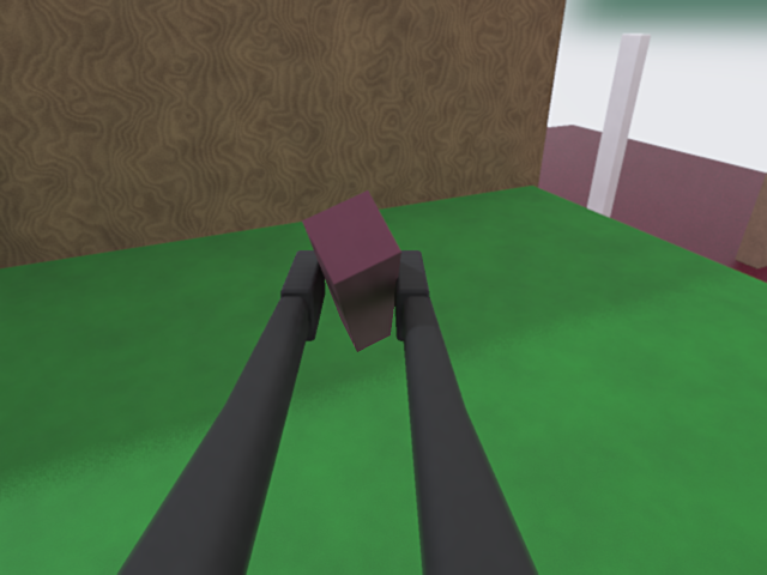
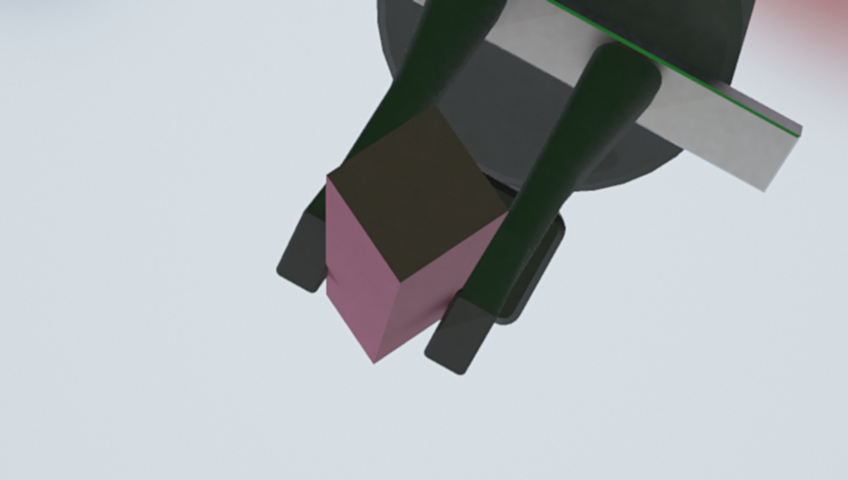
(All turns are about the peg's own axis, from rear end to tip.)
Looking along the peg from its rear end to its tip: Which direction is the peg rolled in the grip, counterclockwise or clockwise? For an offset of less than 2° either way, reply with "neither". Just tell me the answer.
Counterclockwise
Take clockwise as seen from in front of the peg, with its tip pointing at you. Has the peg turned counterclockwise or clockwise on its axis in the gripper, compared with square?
Clockwise
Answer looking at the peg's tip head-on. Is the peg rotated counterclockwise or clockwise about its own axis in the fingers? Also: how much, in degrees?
Clockwise, 27°
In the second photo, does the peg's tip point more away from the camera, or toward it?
Toward
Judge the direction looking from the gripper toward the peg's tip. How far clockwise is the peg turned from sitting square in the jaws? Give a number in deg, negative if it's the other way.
-27
